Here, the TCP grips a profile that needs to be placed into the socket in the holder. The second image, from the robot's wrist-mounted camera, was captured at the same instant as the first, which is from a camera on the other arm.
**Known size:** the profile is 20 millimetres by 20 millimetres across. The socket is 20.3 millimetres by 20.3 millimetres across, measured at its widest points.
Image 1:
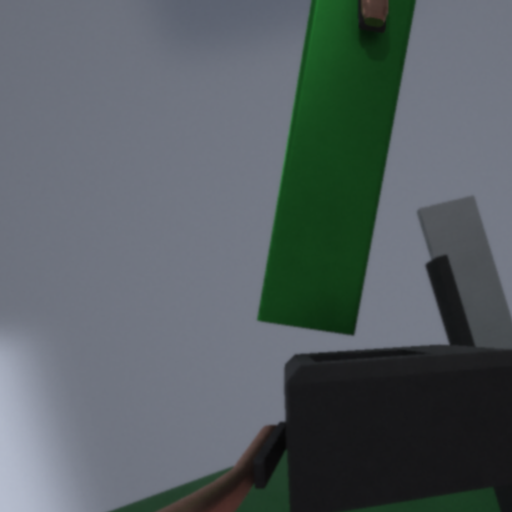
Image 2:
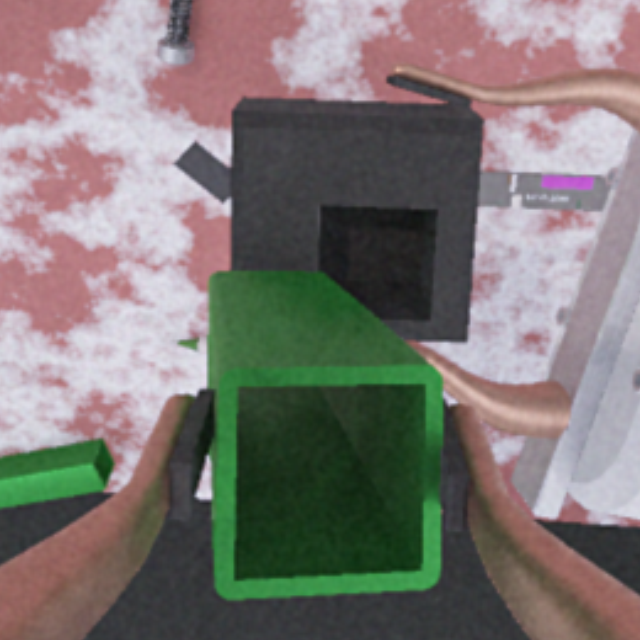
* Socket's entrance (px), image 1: (365, 354)
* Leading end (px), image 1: (305, 322)
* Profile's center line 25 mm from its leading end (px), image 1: (325, 211)
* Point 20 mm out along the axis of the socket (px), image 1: (360, 250)
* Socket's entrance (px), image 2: (375, 264)
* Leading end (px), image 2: (267, 330)
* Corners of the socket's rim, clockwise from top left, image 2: (319, 205), (437, 209), (430, 321), (315, 317)
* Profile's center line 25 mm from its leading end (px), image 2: (281, 364)
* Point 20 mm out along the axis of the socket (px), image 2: (381, 305)
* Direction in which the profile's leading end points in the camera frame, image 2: [-0.15, -0.01, 0.99]
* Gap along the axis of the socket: 7.1 mm
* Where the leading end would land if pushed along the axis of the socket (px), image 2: (270, 314)
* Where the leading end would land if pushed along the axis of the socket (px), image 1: (307, 354)
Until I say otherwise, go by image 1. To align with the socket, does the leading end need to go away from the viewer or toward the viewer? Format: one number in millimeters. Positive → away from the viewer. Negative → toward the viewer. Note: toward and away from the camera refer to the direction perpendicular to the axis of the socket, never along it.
-16.9
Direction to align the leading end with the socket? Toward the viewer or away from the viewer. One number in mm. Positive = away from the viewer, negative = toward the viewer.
-16.9
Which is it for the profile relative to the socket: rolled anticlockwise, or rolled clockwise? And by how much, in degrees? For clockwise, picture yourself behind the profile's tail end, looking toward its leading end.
0.0°
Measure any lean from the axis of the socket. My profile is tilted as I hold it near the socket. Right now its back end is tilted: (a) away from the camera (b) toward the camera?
b
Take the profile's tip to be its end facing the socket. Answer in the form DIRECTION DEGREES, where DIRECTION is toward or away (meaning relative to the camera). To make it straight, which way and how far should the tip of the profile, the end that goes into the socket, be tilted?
toward 7.7
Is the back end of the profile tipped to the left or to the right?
right
